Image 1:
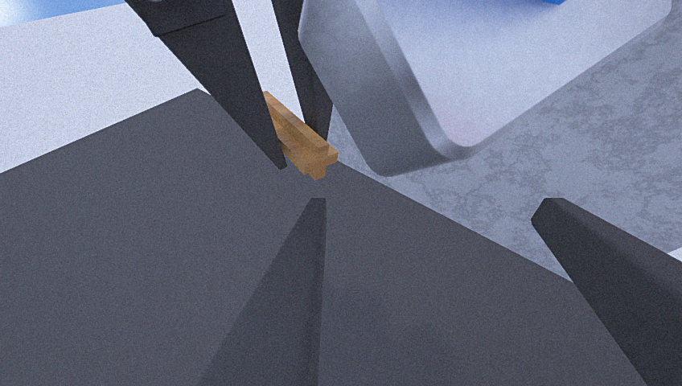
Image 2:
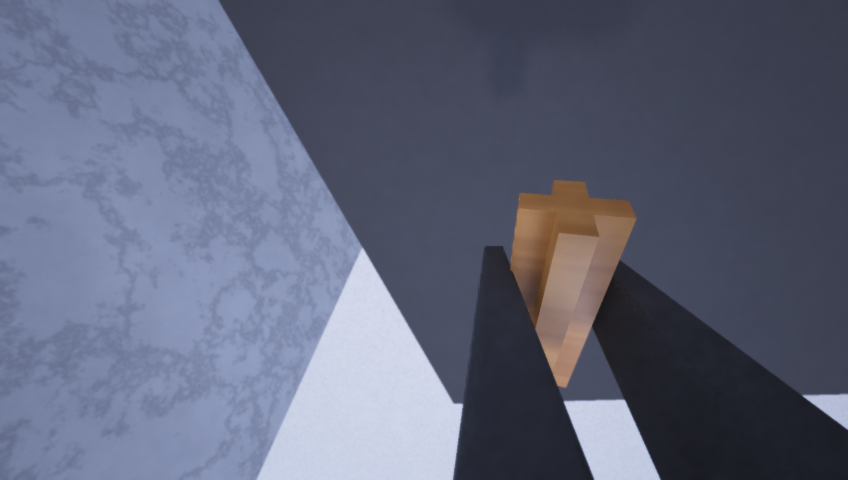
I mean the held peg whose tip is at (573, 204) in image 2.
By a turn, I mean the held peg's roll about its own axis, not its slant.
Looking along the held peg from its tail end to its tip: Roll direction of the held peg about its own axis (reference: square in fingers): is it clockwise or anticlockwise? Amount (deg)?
anticlockwise, 16.1°
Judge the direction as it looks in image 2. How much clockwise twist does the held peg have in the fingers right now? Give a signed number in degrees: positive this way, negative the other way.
16.1
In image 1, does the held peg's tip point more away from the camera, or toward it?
toward
